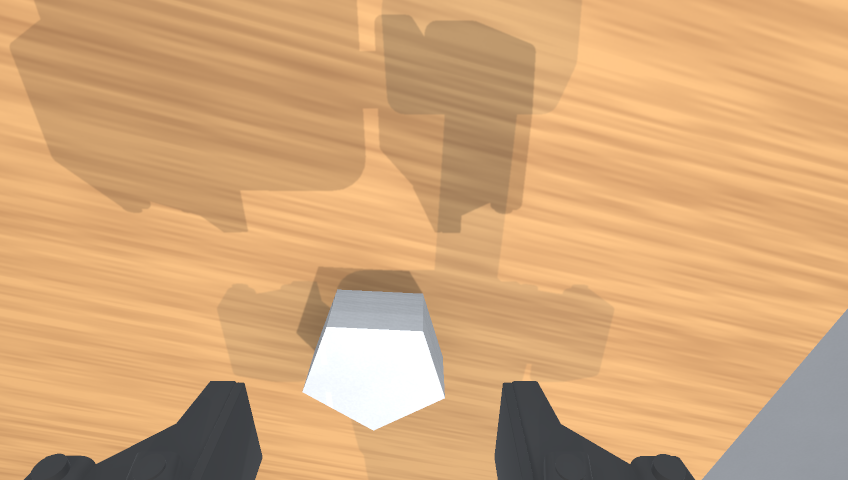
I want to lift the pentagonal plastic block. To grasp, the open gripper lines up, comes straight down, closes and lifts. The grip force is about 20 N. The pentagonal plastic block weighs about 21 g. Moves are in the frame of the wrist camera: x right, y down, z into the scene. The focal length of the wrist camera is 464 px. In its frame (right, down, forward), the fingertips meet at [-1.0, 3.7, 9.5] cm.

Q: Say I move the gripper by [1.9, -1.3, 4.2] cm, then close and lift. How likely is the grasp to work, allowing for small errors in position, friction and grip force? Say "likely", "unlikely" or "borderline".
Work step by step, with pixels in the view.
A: Open fingertips: [370, 319] and [539, 320]
Their height above the table: 1.1 cm
Way in: a finger hits the pentagonal plastic block at [366, 327].
Answer: unlikely

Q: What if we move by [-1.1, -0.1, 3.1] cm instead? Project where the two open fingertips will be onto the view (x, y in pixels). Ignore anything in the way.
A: [254, 372] and [438, 372]

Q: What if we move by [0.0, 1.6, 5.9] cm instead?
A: [319, 398] and [469, 398]

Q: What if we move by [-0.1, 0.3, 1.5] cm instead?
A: [274, 408] and [485, 409]
